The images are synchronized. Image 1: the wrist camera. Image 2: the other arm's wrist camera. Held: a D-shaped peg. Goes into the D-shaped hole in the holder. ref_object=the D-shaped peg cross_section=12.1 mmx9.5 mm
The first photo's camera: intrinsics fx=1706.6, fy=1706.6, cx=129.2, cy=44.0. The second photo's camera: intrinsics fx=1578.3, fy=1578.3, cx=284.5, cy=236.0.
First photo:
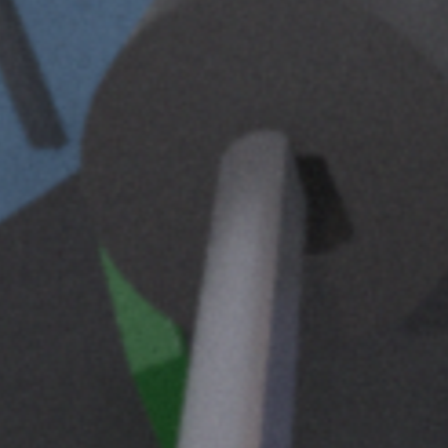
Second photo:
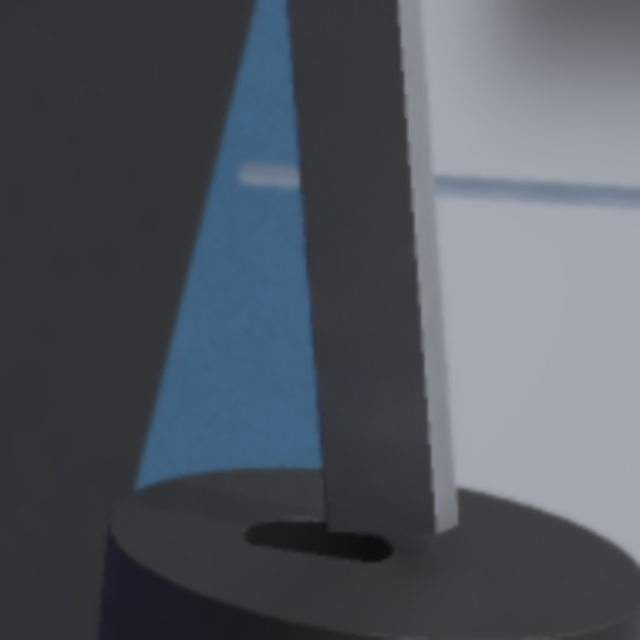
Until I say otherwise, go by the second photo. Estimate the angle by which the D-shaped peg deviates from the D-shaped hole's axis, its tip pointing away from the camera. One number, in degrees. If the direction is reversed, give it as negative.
-1

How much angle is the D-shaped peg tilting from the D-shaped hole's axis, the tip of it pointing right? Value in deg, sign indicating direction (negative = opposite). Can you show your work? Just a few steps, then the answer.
Tip at (392, 523)
30 mm back along its center line: (368, 197)
If it were straight, that would be at (429, 199)
The difference has a component of 61.2 px left
At about 11.11 px/mm, that's 61.2 / 11.11 = 5.5 mm
Its back end leans asin(5.5 / 30) = 11° that way, so its tip points right
So: 11

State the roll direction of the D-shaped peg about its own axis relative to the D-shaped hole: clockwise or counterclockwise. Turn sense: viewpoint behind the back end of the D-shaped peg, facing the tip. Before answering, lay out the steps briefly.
Across its tip, its midline runs from (329, 522) to (456, 523)
Matched to the D-shaped hole, that would run from (327, 525) to (457, 520)
So it's rolled about 9° clockwise
So: Clockwise

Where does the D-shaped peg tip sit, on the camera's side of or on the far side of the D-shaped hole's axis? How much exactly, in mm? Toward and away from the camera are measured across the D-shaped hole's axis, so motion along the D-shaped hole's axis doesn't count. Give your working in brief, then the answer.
The second photo: tip at (392, 523), D-shaped hole at (318, 540)
The first photo: tip at (269, 173), D-shaped hole at (308, 206)
Let g be the gap along the axis, d the offset away from the second photo's camera, and s the offset to the right in the second photo
s ≈ 6.5 mm
In the second photo it looks 2.3 mm out along the axis: 0.96 g + 0.29 d - 0.01 s = 2.3
In the first photo it looks -5.6 mm across the axis (right is positive): -0.77 d - 0.64 s = -5.6
Solving: g = 1.9 mm, d = 1.9 mm
So: Far side, 1.9 mm
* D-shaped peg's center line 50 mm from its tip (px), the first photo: (241, 442)
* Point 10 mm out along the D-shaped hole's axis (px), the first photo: (300, 238)
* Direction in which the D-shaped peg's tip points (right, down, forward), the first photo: [0.13, -0.46, 0.88]
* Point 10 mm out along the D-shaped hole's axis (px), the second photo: (329, 433)
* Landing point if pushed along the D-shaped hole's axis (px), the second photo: (389, 542)
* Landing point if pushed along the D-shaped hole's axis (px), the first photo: (270, 167)

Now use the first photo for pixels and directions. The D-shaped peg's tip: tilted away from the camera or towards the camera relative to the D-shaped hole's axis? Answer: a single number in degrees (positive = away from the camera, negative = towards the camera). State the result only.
-9

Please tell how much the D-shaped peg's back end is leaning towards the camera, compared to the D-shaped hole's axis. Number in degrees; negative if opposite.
-9
